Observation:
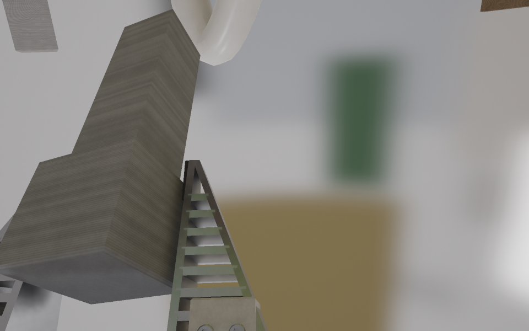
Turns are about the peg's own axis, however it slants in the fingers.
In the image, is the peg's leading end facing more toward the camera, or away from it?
away
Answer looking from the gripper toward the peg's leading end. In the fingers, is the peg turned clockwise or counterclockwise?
counterclockwise
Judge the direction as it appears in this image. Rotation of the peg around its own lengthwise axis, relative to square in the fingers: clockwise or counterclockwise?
counterclockwise
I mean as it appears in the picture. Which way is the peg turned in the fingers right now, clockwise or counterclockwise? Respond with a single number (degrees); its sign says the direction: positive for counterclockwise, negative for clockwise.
17
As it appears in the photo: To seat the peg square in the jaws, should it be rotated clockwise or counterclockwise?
clockwise
